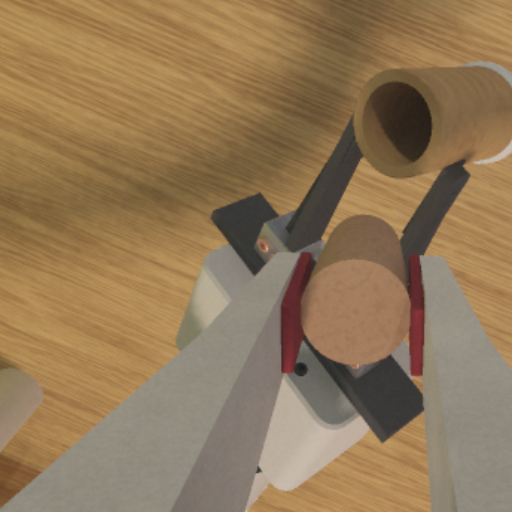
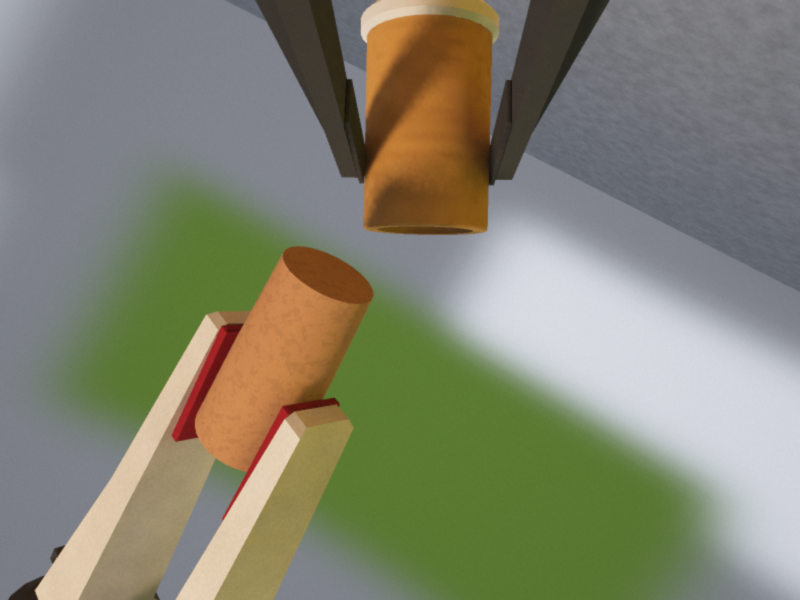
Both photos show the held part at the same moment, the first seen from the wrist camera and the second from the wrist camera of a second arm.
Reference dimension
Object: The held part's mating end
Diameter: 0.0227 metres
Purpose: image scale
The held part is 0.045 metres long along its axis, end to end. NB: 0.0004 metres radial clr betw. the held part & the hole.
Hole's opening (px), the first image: [396, 124]
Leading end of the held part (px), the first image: [363, 250]
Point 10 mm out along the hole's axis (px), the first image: [374, 127]
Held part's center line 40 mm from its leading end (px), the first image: [356, 303]
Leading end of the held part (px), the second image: [329, 274]
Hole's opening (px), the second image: [425, 230]
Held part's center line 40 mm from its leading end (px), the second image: [255, 416]
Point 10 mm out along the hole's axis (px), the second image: [424, 271]
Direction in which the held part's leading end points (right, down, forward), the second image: [0.47, -0.80, -0.38]
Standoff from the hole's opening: 11.4 mm
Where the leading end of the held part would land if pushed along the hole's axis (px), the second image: [330, 218]
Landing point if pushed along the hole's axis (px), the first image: [387, 241]
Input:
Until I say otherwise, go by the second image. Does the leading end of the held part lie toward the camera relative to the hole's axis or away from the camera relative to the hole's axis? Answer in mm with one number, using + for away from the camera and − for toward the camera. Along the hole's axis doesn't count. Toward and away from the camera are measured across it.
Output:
-26.5
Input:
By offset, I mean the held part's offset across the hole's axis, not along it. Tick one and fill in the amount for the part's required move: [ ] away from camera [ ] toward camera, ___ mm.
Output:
Away from camera, 26.5 mm
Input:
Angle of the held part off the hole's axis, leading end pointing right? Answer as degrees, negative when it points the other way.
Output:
26
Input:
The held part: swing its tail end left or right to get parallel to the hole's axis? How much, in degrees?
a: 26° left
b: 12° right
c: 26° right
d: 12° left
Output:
c
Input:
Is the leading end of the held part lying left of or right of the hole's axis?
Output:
Left
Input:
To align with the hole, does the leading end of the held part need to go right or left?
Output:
Right
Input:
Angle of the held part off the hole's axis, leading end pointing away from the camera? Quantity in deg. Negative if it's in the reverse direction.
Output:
-24
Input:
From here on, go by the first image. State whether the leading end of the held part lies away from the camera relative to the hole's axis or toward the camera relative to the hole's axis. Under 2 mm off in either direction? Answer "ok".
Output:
Away
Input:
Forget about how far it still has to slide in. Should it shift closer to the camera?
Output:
Yes
